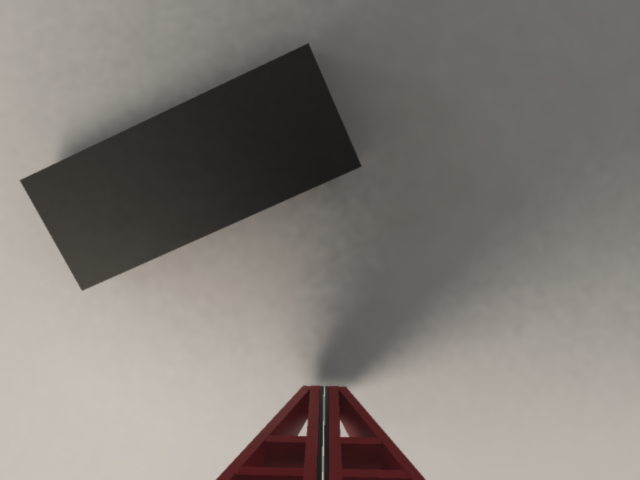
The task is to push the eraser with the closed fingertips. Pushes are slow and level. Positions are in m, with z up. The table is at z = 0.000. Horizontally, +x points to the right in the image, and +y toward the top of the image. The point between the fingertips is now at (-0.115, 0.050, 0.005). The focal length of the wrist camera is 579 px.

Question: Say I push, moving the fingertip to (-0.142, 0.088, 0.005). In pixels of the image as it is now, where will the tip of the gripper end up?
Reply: (174, 199)

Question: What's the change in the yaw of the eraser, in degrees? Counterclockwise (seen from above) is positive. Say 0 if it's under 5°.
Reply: -23
